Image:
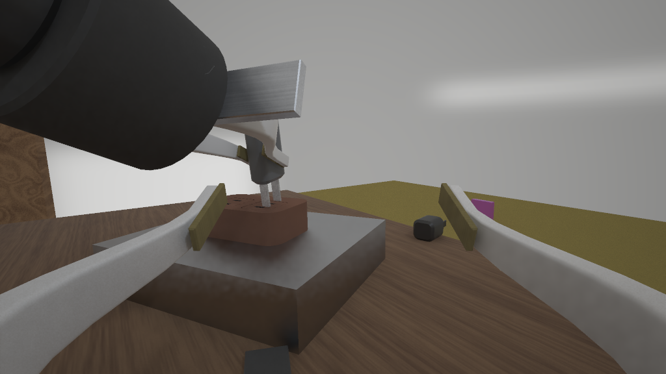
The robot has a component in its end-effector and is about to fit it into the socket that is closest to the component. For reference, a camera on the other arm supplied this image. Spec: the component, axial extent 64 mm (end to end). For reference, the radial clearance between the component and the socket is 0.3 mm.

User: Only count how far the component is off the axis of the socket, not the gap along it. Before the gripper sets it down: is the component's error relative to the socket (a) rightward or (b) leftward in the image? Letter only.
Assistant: a
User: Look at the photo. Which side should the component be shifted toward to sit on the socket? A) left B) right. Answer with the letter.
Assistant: A
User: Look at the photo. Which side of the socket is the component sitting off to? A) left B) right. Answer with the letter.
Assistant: B
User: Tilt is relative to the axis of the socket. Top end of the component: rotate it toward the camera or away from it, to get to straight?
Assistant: Away
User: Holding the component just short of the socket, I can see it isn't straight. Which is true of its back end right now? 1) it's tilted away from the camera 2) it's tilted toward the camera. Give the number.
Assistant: 2
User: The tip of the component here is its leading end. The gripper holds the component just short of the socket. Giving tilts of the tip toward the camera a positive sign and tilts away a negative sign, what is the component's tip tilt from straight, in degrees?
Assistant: -7°
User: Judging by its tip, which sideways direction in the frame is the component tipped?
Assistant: Right
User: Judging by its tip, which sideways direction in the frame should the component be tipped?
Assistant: Left
